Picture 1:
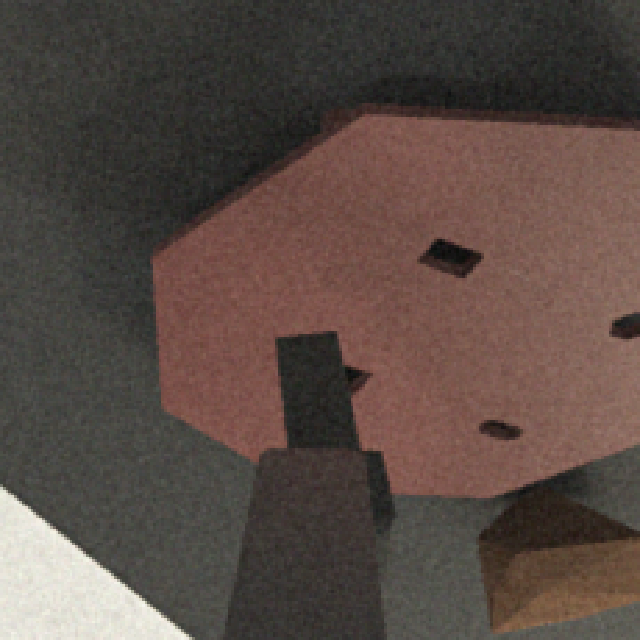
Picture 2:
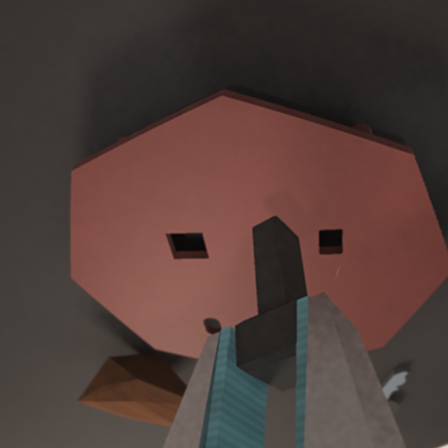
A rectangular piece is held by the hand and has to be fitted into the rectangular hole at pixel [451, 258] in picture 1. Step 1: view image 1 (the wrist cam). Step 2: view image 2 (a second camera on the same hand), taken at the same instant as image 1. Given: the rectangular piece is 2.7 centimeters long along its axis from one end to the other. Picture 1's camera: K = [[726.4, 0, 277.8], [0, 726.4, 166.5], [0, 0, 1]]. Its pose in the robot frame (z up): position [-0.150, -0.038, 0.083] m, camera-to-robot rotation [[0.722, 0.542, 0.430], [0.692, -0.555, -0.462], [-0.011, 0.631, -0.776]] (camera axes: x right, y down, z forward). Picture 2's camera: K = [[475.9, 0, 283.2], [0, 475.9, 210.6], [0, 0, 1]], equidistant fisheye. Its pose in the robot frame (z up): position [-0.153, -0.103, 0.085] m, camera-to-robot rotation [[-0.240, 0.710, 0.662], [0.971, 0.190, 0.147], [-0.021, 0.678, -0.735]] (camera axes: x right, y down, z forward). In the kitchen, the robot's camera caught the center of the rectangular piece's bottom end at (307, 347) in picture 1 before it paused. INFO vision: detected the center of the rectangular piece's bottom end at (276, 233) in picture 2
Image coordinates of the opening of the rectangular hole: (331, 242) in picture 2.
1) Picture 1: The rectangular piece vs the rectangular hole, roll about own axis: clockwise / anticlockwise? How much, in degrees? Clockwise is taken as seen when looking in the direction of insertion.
Anticlockwise, 29°

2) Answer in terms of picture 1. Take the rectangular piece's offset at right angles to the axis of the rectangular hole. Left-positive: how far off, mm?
20.6 mm

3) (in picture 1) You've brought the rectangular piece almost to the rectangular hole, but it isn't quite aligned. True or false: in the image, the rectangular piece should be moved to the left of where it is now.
False

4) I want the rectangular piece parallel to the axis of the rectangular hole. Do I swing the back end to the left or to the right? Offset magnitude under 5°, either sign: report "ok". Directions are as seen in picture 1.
Left

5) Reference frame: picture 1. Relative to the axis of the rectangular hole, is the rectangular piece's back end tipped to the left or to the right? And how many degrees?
Right, 6°

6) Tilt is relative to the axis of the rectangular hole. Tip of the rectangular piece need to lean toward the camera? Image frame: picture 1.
Yes

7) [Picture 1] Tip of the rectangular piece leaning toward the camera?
No
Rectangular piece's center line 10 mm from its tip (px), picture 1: (317, 413)
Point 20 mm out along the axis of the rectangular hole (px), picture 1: (479, 379)
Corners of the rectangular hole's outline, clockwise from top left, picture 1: (437, 237), (486, 255), (463, 279), (415, 262)
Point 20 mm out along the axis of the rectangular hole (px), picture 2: (335, 315)
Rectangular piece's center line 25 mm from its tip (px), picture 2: (290, 360)
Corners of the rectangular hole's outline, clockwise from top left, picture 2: (318, 229), (343, 228), (343, 254), (318, 254)
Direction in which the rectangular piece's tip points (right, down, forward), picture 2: [-0.09, -0.71, 0.70]
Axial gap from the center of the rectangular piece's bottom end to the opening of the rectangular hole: 14.3 mm
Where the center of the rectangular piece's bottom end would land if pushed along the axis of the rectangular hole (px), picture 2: (278, 182)
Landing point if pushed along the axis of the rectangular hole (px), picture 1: (305, 265)

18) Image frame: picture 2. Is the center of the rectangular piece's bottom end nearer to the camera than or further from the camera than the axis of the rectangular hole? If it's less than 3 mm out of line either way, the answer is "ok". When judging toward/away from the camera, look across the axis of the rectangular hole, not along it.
Nearer

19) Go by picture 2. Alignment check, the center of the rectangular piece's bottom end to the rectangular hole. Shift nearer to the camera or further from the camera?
Further
